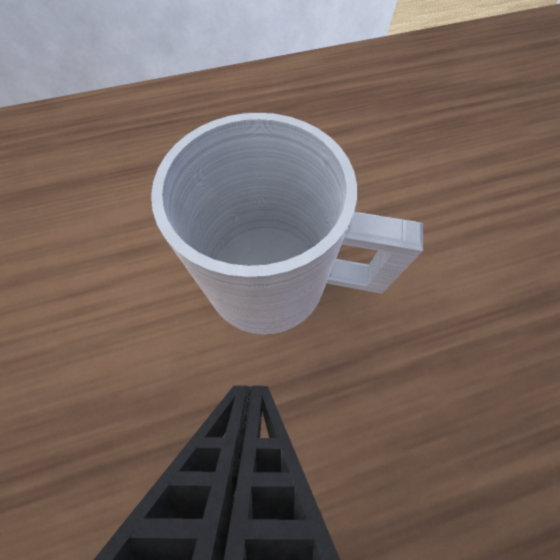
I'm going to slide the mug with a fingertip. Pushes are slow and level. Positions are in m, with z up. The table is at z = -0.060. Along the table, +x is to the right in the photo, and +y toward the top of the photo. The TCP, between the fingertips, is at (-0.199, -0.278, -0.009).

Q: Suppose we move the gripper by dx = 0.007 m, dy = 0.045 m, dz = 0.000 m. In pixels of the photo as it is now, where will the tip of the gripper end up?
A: (274, 270)

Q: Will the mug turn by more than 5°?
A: No.
